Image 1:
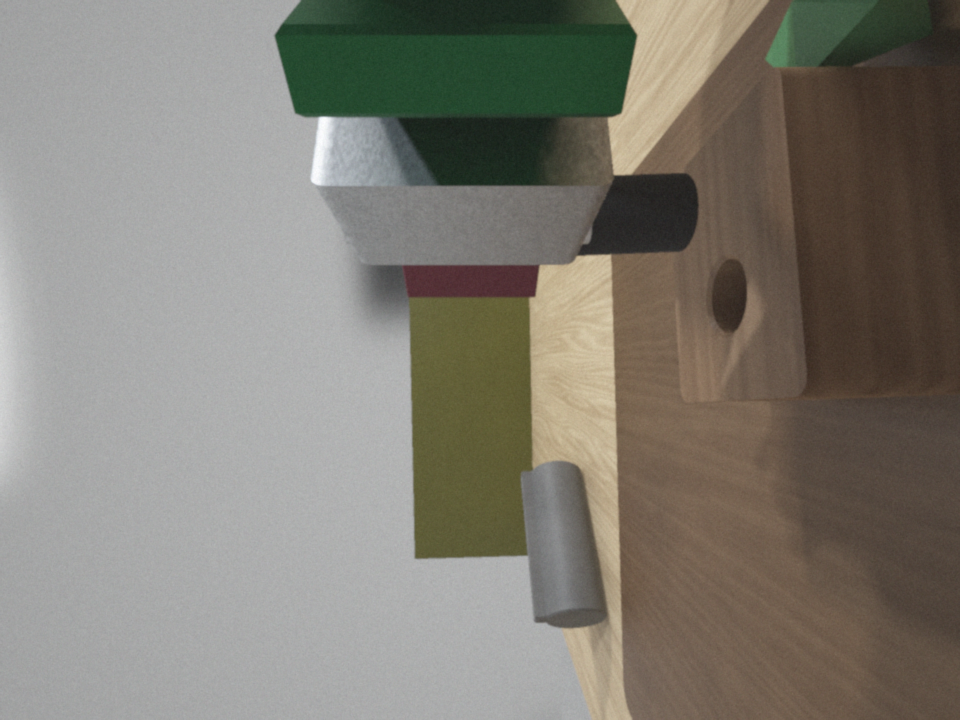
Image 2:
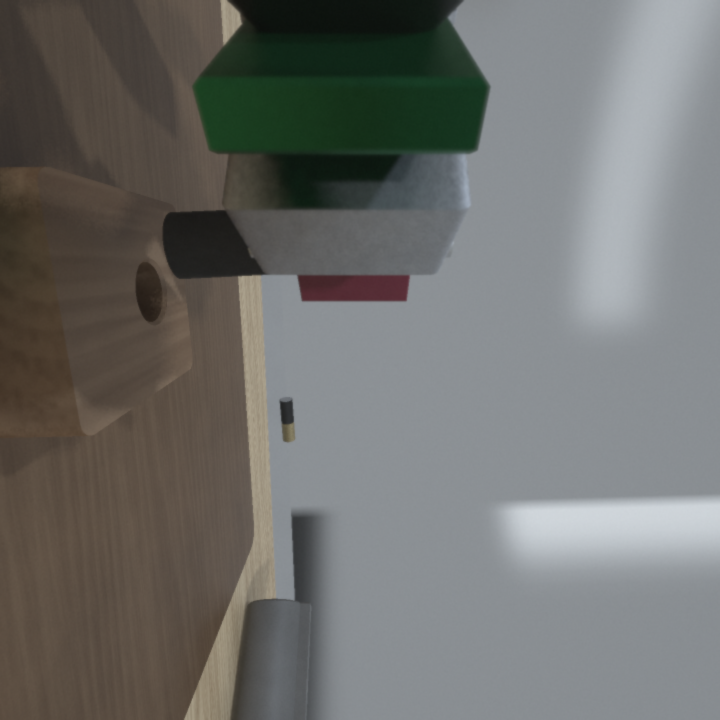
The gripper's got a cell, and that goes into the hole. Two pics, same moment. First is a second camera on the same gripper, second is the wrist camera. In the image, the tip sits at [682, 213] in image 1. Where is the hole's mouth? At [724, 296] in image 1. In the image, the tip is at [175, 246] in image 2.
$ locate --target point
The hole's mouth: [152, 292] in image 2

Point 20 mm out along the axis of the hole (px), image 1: [628, 297]
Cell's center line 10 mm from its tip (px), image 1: [629, 215]
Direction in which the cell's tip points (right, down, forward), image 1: [1.00, -0.05, 0.05]
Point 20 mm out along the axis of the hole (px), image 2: [230, 290]
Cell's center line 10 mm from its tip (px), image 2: [220, 244]
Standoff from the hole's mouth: 13 mm
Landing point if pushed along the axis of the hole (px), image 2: [117, 247]
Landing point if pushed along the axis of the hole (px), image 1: [748, 212]
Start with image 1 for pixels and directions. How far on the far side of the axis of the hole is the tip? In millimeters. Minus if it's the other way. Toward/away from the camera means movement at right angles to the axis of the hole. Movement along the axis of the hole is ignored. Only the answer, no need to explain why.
-6
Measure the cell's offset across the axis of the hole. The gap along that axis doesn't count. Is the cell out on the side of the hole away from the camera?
No
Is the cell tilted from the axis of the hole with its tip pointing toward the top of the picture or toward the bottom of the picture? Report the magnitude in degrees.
1° up
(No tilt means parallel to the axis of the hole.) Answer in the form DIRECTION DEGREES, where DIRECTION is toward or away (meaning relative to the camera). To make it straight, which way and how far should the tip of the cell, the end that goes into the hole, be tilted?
toward 2
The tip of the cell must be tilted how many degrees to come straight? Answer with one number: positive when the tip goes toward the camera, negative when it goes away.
+2°
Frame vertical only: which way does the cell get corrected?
Toward the bottom
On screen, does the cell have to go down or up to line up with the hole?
Down
